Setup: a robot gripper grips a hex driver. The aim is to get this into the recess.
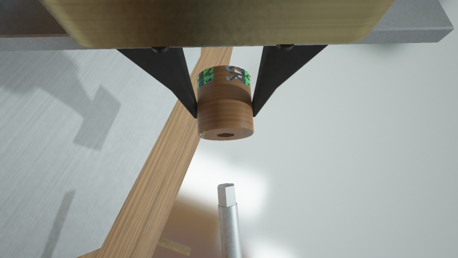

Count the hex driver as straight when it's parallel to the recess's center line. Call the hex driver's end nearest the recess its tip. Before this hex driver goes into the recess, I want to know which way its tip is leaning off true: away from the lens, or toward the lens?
Toward the lens
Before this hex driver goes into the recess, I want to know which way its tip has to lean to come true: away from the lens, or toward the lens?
Away from the lens
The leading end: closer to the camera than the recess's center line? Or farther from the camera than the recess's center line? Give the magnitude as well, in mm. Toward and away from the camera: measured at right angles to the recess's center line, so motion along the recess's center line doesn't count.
Can't tell exactly from this view: probably between 1.0 mm closer and 10.0 mm farther. A closer look or another angle would help.
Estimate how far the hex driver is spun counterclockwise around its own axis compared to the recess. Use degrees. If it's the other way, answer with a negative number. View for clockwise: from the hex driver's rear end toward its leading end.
-2
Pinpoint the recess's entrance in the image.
[225, 135]
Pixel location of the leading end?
[225, 184]
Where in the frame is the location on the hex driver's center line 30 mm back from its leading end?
[231, 245]
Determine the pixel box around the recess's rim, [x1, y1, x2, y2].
[216, 133, 234, 137]
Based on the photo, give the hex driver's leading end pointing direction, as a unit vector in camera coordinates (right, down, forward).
[-0.09, -0.99, 0.10]
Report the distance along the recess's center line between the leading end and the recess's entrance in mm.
25.2 mm
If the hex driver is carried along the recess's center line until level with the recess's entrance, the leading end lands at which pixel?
[223, 136]
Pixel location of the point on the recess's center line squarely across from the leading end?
[227, 184]
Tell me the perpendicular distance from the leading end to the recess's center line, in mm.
3.6 mm
